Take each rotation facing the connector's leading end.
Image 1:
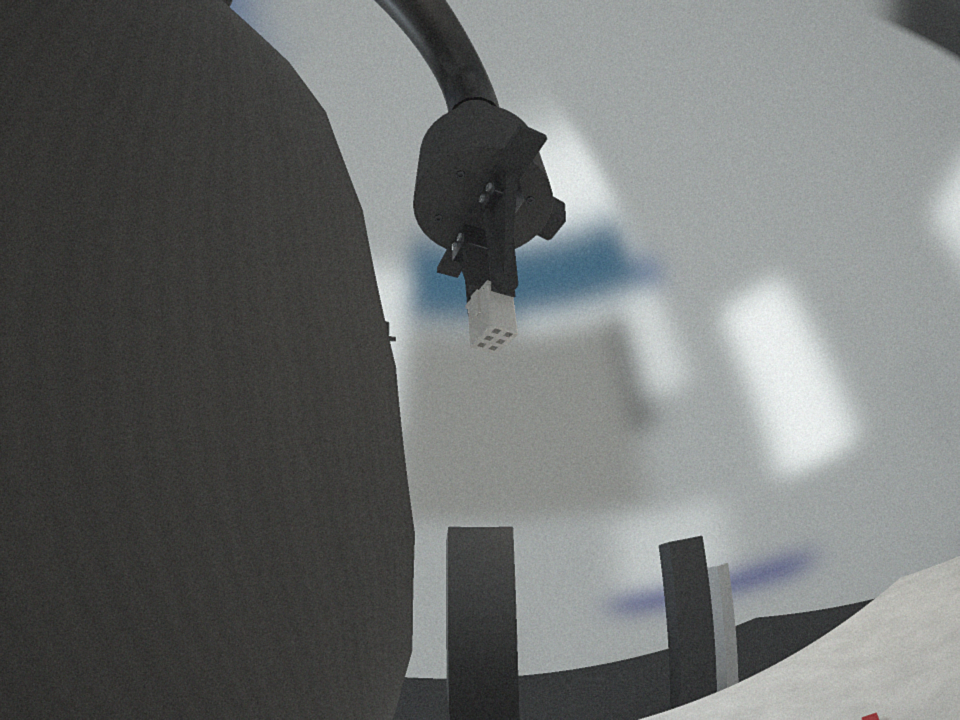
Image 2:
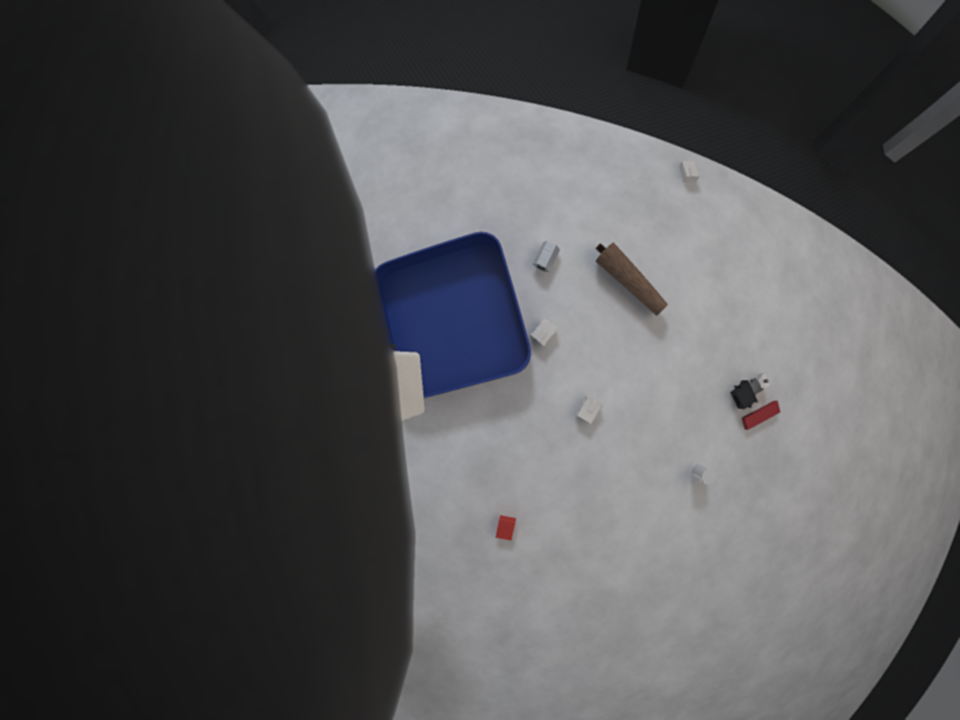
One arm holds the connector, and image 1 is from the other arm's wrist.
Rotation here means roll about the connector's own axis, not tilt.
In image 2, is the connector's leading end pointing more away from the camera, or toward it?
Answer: Away

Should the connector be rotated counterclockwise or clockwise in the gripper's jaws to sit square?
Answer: Counterclockwise
